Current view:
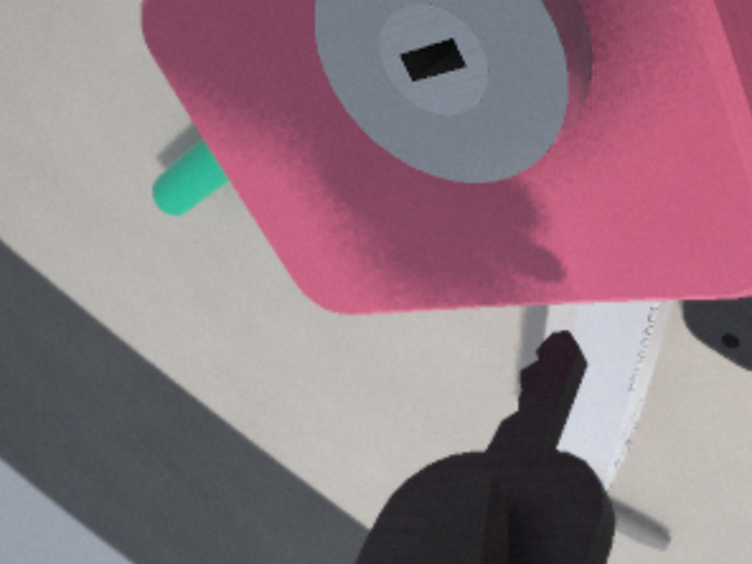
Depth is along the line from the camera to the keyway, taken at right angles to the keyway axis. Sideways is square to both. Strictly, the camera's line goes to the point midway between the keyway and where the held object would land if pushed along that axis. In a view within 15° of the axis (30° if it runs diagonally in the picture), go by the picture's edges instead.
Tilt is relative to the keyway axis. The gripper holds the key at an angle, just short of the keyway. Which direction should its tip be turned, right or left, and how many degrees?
Right, 7 degrees
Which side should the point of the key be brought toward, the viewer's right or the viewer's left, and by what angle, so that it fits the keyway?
The viewer's right, 7°
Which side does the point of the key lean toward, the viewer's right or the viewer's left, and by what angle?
The viewer's left, 7°
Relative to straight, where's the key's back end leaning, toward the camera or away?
It's leaning toward the camera.
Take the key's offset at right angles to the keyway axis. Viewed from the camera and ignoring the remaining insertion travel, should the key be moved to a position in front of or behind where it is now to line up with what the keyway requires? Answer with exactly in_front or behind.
in_front
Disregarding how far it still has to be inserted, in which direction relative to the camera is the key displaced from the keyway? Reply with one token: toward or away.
away
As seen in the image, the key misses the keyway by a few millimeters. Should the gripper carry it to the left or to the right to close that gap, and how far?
To the left, 30.2 mm
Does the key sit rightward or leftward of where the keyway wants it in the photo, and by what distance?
Rightward, 30.2 mm
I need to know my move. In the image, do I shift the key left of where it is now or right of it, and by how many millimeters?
Left of it, 30.2 mm
